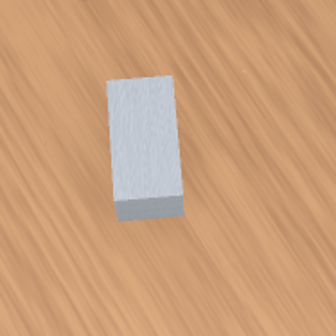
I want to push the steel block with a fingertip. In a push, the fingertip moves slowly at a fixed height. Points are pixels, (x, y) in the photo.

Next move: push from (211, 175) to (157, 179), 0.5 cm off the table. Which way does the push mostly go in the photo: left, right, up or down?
left

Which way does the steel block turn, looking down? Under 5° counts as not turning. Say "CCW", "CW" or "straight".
CW
